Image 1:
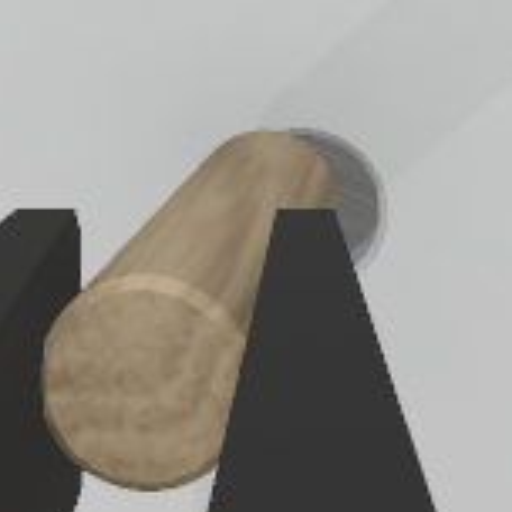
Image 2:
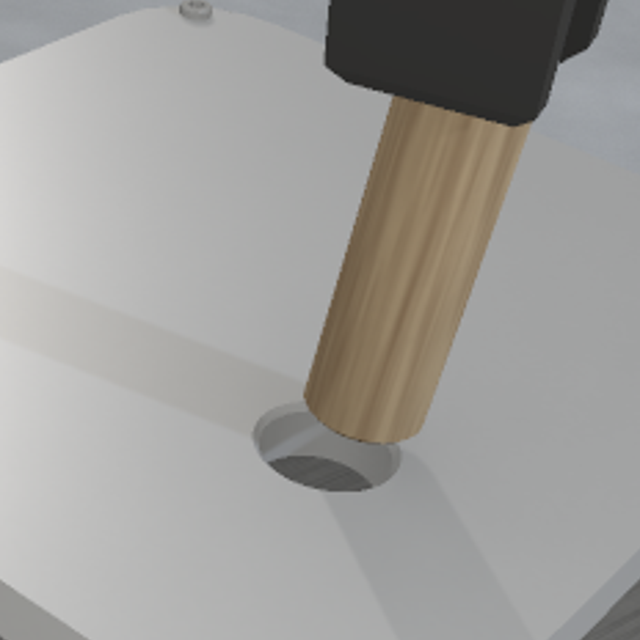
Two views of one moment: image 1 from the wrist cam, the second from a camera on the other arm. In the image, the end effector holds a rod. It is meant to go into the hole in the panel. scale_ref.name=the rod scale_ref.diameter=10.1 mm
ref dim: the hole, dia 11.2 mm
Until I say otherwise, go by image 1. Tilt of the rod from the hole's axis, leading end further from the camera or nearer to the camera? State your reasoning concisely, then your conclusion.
If it were straight, the rod would be seen about 16° from end-on
It's seen about 14° from end-on
Its back end leans 16 - 14 = 2° nearer to the camera, so its leading end points further from the camera
So: Further
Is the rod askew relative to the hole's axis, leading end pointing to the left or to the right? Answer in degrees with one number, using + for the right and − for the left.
3
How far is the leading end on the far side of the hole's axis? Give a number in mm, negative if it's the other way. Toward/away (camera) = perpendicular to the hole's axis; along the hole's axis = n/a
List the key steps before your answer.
Image 1: leading end at (266,200), hole at (301,213)
Image 2: leading end at (362,411), hole at (326,445)
Let g be the gap along the axis, d the offset away from image 1's camera, and s the offset to the right in image 1
s ≈ -2.7 mm
In image 1 it looks -0.2 mm out along the axis: 0.28 g + 0.96 d + 0.04 s = -0.2
In image 2 it looks 3.4 mm out along the axis: 0.81 g + 0.3 d - 0.5 s = 3.4
Solving: g = 2.9 mm, d = -0.9 mm
So: -0.9
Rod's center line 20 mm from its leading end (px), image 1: (219,271)
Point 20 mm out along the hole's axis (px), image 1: (277,303)
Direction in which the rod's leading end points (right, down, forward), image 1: [0.07, -0.04, 1.00]
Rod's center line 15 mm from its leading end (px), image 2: (413,256)
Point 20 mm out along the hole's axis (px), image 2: (375,237)
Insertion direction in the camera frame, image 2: [-0.08, 0.77, 0.63]
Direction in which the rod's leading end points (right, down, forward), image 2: [-0.15, 0.77, 0.62]
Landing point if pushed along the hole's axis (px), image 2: (355,438)
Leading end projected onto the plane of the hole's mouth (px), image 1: (269,189)
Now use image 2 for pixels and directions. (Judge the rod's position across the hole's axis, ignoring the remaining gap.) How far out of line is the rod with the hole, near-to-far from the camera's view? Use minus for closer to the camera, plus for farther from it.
+1.8 mm
